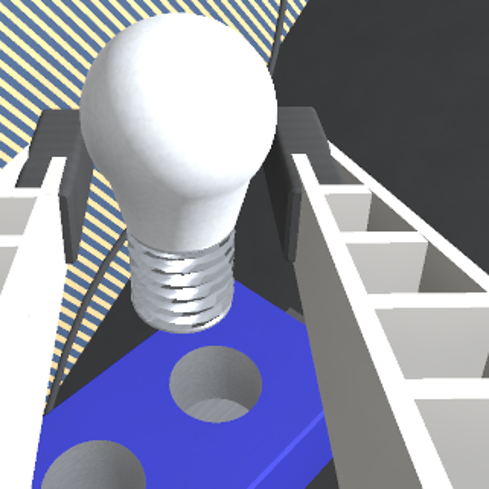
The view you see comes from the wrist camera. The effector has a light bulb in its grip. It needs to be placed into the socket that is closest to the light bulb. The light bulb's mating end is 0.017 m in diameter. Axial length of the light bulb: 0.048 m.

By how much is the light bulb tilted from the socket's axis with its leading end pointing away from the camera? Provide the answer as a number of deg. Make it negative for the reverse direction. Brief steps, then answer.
If it were straight, the light bulb would be seen about 45° from end-on
It's seen about 47° from end-on
Its rear end leans 47 - 45 = 2° further from the camera, so its leading end points nearer to the camera
Answer: -2
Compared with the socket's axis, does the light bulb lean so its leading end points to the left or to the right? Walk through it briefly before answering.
Leading end at (182, 298)
30 mm back along its center line: (178, 141)
If it were straight, that would be at (172, 144)
The difference has a component of 6.6 px to the right
At about 7.02 px/mm, that's 6.6 / 7.02 = 0.9 mm
Its rear end leans asin(0.9 / 30) = 2° that way, so its leading end points to the left
Answer: Left
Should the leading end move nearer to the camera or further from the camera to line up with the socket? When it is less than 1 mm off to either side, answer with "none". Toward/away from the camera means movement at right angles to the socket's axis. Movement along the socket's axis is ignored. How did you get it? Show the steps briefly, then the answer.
Leading end at (182, 298), socket at (215, 381)
Gap along the axis ≈ 31.2 mm
Pushed straight in, it lands at (190, 418)
Its miss has a component of 36.0 px nearer to the camera
Scale that way ≈ 4.41 px/mm
Offset = 36.0 / 4.41 = 8.2 mm
Answer: Further
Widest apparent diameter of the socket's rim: 92 px
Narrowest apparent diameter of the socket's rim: 76 px
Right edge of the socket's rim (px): (261, 380)
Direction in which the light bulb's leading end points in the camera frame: [0.03, 0.87, 0.50]
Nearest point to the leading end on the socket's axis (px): (211, 263)
